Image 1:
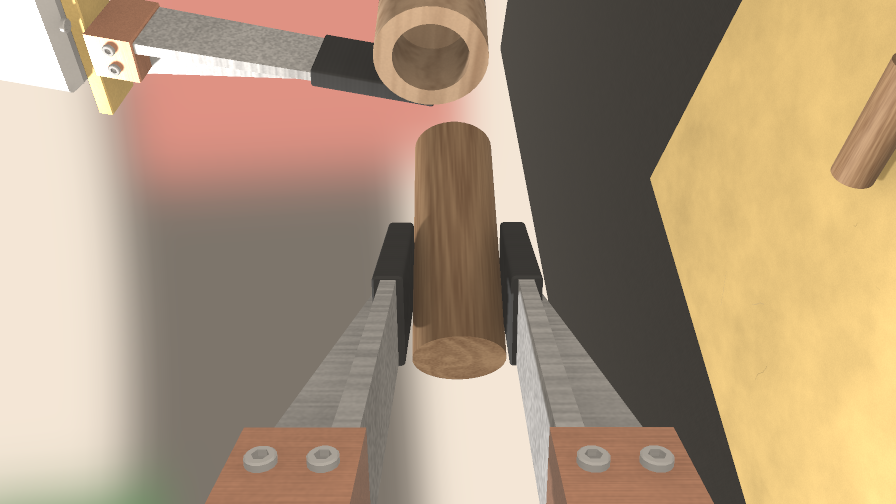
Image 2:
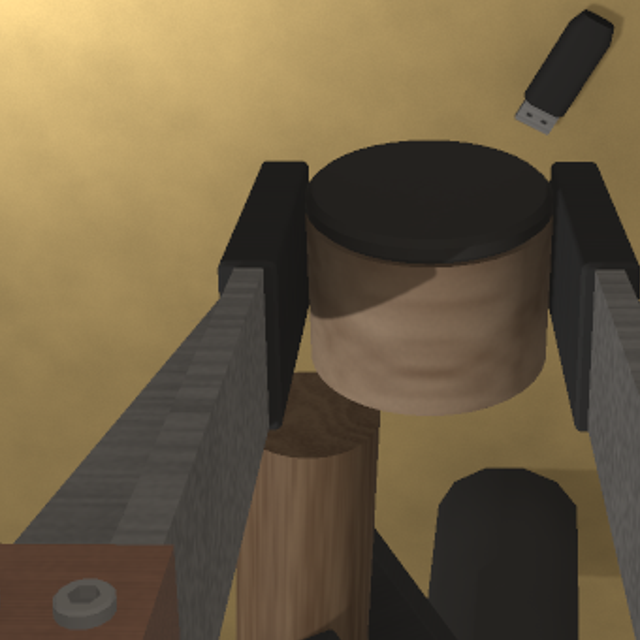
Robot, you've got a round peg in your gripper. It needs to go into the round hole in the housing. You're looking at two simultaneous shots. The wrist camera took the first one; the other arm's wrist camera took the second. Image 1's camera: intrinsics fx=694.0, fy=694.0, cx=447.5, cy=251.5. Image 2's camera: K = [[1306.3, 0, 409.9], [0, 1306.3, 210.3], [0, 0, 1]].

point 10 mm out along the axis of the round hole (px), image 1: (430, 78)
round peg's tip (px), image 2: (308, 412)
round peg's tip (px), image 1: (453, 149)
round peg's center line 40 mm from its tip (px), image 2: (303, 591)
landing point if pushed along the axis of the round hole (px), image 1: (452, 111)

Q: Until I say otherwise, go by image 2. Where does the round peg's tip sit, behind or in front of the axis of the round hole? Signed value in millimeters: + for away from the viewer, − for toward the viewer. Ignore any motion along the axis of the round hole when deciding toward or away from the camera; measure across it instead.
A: +10.5

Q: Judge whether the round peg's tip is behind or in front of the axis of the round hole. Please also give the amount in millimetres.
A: behind, 10.5 mm
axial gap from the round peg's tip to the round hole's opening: 18.8 mm
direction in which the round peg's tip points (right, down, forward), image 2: [0.06, -0.89, -0.46]
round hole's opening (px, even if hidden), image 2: (428, 348)

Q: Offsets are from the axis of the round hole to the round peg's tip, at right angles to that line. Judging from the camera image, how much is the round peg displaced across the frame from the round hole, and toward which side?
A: 19.7 mm toward the left

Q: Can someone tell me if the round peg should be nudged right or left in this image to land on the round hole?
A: It should be nudged right.

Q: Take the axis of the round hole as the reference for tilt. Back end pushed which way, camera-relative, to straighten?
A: Toward the camera.

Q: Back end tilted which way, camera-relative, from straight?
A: Away from the camera.
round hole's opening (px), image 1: (430, 58)
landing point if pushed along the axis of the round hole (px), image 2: (303, 316)
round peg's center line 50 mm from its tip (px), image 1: (457, 279)

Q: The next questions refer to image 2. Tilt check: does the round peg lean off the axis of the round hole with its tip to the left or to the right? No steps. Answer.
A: right
